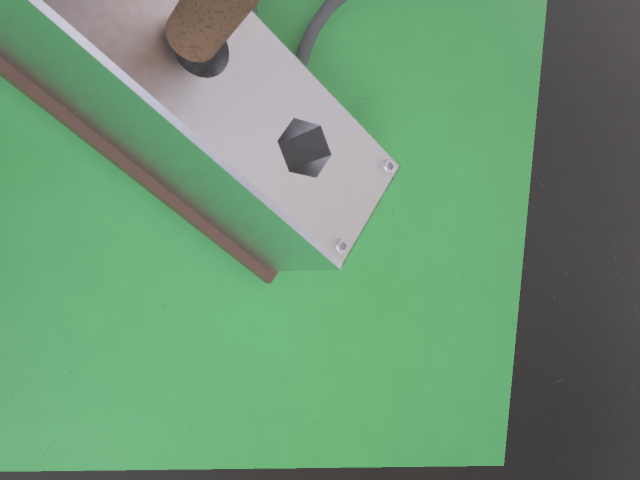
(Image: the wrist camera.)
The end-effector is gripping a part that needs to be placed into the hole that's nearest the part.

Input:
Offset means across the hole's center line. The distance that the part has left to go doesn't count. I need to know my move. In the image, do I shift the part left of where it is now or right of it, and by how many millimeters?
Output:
Right of it, 3.5 mm

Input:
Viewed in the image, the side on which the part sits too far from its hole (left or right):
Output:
Left

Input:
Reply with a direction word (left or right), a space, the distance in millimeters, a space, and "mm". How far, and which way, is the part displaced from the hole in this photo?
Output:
left 3.5 mm

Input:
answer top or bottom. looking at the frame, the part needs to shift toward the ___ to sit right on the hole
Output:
bottom

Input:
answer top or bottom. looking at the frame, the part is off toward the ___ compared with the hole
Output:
top

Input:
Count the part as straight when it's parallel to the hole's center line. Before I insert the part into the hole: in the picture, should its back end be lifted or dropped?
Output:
Dropped

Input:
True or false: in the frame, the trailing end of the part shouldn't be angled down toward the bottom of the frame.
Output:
False

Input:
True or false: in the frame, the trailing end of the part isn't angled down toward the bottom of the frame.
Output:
True
